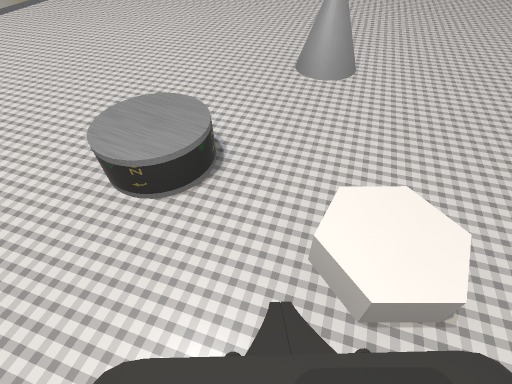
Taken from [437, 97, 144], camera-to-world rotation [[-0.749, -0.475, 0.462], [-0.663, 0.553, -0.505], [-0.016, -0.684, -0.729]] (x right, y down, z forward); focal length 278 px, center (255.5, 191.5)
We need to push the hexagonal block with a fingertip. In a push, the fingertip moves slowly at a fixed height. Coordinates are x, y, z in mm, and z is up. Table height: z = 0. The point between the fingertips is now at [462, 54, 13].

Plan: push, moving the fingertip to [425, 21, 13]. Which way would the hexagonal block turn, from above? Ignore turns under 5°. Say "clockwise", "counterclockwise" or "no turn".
counterclockwise

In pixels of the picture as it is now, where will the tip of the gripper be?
[388, 308]
